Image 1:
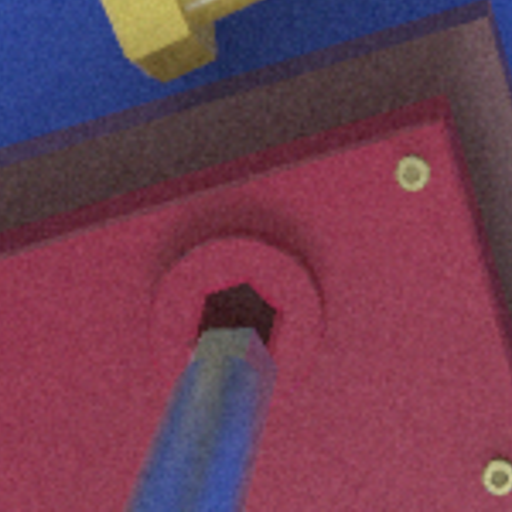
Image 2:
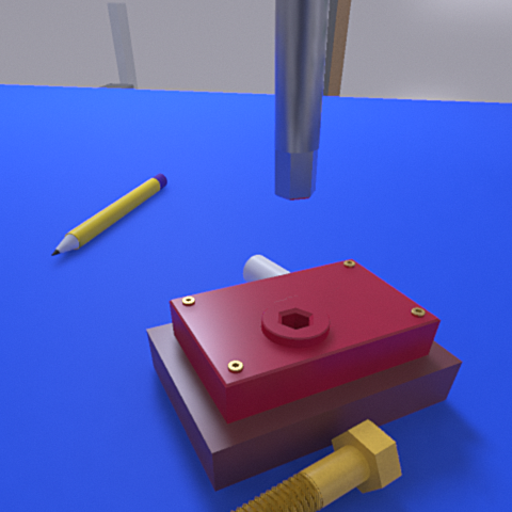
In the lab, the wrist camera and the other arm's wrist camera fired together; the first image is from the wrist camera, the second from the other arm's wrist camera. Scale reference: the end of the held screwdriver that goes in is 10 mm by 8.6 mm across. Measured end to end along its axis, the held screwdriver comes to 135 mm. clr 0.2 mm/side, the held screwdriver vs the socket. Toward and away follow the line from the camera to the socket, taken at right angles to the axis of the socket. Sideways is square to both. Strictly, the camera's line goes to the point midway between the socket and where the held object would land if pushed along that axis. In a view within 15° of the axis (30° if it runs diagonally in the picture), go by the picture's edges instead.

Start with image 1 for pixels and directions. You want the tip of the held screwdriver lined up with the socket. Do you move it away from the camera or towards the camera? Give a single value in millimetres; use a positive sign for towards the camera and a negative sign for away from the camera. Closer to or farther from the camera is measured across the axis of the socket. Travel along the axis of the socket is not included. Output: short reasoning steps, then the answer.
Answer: Image 1: tip at (230, 369), socket at (234, 325)
Image 2: tip at (295, 194), socket at (295, 318)
Let g be the gap along the axis, d the offset away from image 1's camera, and s the offset to the right in image 1
s ≈ 1.6 mm
In image 1 it looks 3.9 mm out along the axis: 0.33 g + 0.95 d - 0.01 s = 3.9
In image 2 it looks 28.8 mm out along the axis: 0.84 g + 0.53 d + 0.07 s = 28.8
Solving: g = 40.4 mm, d = -9.9 mm
So: -9.9

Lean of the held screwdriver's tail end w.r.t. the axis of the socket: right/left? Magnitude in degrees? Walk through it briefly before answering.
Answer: Tip at (230, 369)
20 mm back along its center line: (205, 447)
If it were straight, that would be at (197, 444)
The difference has a component of 8.2 px right
At about 10.79 px/mm, that's 8.2 / 10.79 = 0.8 mm
Its tail end leans asin(0.8 / 20) = 2° that way, so its tip points left
So: right, 2°

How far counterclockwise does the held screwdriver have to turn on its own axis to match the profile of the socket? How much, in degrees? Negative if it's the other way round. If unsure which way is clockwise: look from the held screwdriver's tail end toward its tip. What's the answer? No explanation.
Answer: 15
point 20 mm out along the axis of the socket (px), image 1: (208, 382)
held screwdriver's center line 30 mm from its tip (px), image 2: (301, 28)
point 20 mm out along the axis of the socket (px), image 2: (301, 258)
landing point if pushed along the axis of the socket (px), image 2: (284, 334)
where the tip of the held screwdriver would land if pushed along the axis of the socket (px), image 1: (279, 257)

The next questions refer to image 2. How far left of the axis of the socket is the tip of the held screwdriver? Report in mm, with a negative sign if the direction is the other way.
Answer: 3.0
